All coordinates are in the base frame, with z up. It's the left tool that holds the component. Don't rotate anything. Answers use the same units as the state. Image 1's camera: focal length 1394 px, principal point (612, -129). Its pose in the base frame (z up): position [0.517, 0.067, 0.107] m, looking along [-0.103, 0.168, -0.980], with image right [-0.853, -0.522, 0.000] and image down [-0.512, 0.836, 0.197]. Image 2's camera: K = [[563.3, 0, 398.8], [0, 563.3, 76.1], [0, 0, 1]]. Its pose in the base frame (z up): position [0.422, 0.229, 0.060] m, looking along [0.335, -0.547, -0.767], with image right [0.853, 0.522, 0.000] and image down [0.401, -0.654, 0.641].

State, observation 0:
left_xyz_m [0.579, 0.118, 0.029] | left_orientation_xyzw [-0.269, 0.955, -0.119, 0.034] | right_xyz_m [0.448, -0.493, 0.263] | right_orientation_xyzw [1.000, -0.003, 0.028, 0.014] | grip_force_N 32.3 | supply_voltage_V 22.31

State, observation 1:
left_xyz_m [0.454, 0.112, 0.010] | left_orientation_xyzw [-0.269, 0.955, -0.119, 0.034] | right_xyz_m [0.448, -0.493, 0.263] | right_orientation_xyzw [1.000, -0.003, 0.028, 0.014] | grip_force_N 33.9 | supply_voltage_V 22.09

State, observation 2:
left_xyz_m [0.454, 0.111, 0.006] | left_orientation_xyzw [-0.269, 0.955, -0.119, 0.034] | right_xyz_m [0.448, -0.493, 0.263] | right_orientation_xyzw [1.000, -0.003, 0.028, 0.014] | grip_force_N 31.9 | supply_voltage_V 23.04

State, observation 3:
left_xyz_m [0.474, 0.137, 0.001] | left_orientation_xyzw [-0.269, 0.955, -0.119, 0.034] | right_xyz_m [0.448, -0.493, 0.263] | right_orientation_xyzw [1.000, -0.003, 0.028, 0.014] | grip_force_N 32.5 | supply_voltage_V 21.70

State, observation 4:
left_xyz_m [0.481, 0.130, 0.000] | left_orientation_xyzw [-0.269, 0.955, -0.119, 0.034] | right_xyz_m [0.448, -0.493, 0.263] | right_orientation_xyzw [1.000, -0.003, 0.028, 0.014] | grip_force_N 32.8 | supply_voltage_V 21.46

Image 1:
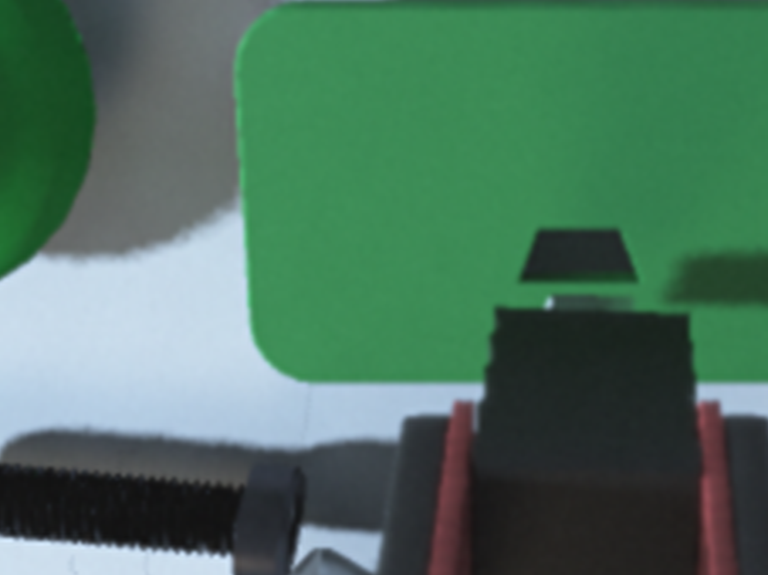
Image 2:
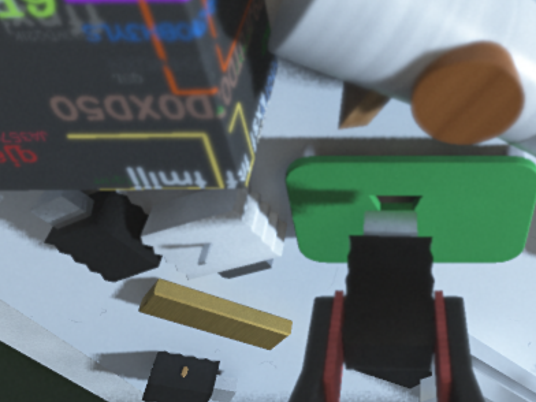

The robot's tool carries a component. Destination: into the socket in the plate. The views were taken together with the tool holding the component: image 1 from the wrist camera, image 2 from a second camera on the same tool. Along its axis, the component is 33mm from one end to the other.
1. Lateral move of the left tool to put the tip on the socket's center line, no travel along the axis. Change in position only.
[0.003, -0.002, 0.000]

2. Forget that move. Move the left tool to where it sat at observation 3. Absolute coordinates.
[0.474, 0.137, 0.001]
